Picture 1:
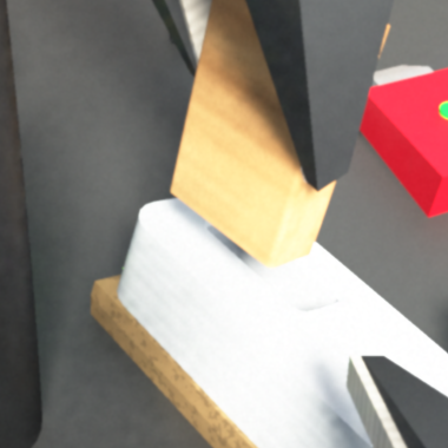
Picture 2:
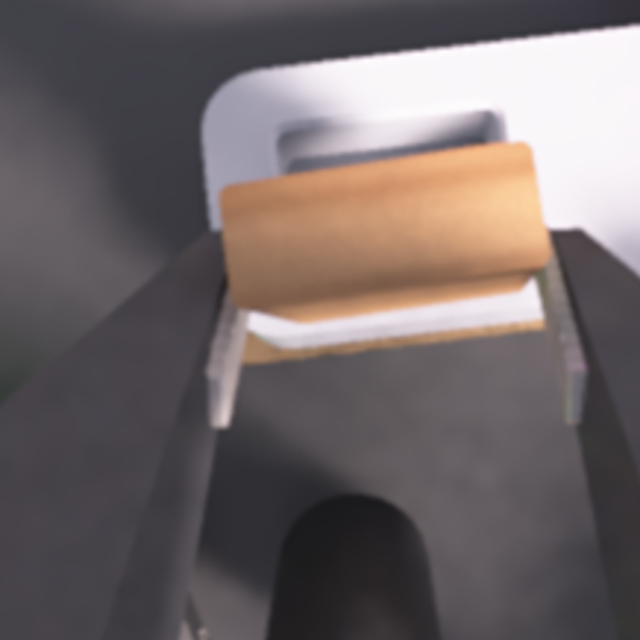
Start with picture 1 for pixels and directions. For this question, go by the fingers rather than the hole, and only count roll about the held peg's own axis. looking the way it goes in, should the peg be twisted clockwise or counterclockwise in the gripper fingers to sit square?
clockwise

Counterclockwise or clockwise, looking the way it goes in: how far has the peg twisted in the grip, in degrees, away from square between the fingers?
counterclockwise, 8 degrees

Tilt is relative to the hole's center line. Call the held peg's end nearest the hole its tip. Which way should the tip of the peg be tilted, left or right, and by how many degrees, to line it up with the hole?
Left, 5 degrees

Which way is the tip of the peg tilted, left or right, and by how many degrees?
Right, 5 degrees

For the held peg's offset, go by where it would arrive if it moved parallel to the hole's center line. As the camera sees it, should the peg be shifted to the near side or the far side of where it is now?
the far side

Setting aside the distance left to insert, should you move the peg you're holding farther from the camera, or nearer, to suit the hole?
Farther

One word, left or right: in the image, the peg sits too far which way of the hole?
left
